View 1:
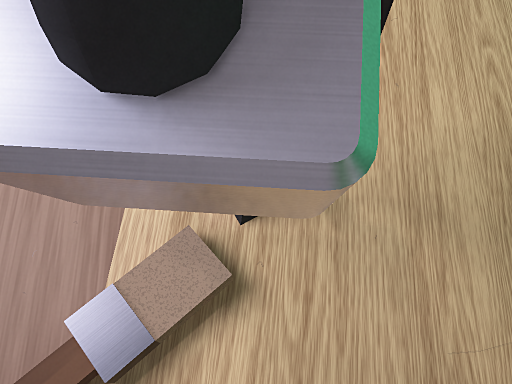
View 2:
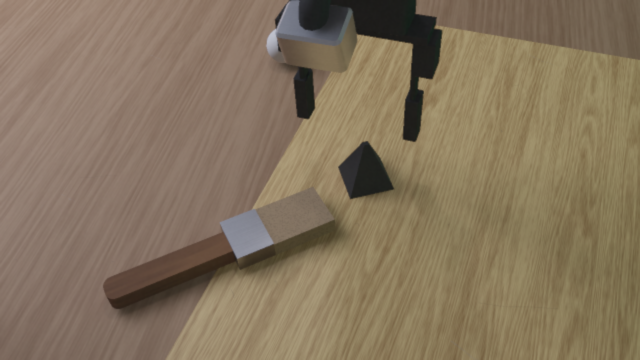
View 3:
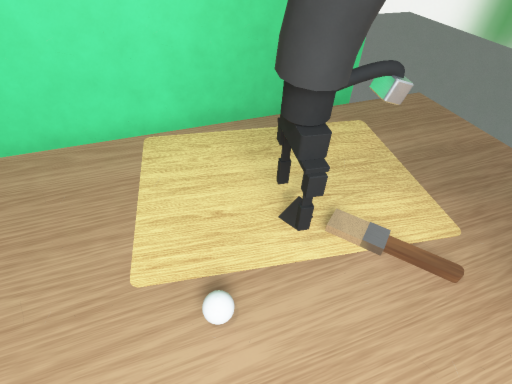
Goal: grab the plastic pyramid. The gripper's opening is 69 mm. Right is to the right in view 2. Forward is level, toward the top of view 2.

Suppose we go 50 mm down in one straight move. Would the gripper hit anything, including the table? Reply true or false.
true
